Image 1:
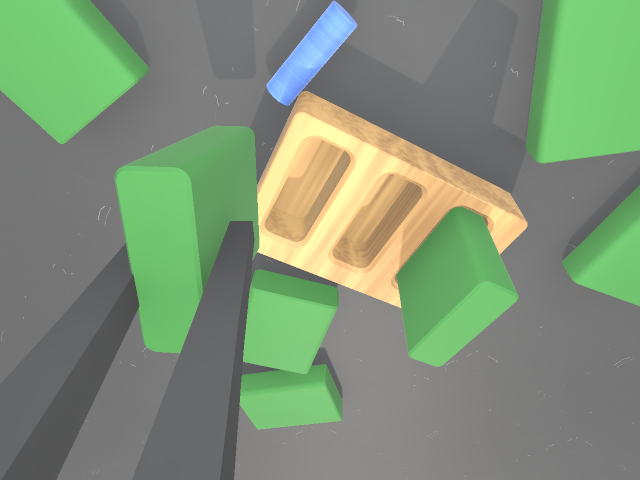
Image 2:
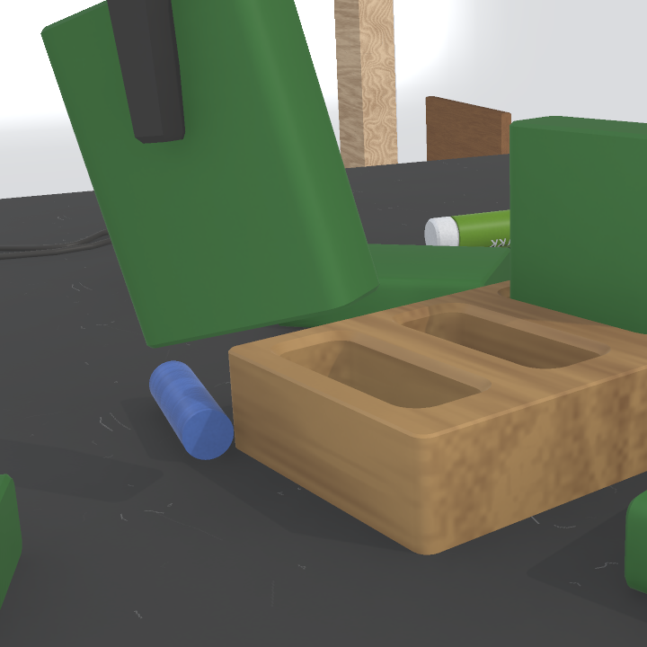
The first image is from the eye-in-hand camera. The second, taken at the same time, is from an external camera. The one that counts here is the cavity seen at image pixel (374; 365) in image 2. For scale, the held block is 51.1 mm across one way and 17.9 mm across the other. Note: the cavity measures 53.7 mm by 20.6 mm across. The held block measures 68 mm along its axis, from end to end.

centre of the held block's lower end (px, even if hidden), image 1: [235, 192]
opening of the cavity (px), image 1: [304, 197]
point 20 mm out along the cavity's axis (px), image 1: [301, 223]
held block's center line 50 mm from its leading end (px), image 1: [190, 241]
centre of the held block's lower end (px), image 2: [260, 319]
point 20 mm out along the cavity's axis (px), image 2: [370, 277]
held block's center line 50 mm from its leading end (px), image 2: [183, 79]
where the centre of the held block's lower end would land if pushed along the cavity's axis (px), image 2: [266, 395]
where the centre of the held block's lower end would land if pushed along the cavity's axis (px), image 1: [243, 171]
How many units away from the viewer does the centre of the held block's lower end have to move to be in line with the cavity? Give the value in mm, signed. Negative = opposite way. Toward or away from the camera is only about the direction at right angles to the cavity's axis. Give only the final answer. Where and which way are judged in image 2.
16.2
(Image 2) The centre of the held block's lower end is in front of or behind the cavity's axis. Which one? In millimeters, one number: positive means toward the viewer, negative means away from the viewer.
16.2
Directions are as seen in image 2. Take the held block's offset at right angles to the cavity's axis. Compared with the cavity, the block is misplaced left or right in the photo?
Left
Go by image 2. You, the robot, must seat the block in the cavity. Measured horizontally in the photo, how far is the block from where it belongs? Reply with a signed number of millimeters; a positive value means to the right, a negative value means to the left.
-23.5 mm
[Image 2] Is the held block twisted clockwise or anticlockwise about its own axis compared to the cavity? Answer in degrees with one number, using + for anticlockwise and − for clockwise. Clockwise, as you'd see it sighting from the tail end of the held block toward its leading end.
26
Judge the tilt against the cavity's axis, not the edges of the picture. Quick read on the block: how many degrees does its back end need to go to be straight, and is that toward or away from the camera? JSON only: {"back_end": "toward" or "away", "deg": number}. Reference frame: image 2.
{"back_end": "toward", "deg": 6}
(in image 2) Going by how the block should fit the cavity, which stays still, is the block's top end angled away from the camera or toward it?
The top end is angled 6 degrees away from the camera.
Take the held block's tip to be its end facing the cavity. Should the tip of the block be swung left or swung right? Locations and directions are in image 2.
It should be swung left.
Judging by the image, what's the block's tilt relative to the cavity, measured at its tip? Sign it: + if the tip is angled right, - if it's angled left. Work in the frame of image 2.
14°
